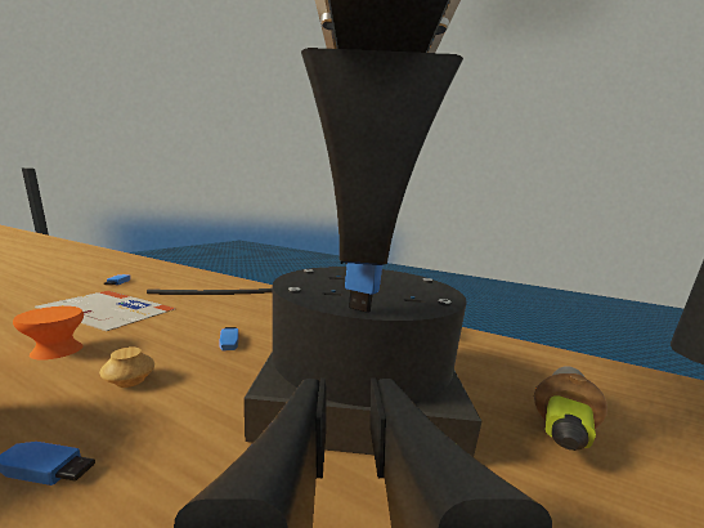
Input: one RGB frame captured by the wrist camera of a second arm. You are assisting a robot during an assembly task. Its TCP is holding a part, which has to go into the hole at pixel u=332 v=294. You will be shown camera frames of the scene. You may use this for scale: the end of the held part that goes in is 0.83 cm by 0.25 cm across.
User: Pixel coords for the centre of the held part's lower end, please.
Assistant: x=359, y=309
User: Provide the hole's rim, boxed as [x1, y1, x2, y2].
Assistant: [322, 292, 343, 295]
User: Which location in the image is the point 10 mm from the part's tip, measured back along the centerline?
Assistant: x=362, y=281
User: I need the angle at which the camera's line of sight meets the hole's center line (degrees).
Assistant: 73
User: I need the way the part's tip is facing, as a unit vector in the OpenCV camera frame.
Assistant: [-0.10, 0.96, 0.25]
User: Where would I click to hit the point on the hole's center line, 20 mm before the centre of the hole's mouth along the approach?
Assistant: x=335, y=245
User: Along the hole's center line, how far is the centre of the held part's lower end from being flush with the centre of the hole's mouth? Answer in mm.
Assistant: 1.1 mm
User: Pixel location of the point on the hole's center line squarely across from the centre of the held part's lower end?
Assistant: x=332, y=291
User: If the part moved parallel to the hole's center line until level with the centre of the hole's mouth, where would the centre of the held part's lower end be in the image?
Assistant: x=359, y=312
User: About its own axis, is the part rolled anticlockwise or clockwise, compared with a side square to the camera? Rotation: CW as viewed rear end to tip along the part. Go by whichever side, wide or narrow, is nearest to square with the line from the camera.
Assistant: Clockwise
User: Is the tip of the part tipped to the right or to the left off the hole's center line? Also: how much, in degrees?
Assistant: 2° left
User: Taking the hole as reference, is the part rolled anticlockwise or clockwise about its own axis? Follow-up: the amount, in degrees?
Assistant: 25° clockwise
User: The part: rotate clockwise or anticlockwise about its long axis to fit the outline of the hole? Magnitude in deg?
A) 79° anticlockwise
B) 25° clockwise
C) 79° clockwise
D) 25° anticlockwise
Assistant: D
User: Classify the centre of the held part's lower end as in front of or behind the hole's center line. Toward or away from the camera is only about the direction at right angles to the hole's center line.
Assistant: In front
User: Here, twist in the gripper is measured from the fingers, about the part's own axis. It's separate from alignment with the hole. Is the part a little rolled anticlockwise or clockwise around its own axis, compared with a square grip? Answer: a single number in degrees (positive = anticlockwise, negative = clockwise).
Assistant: -25
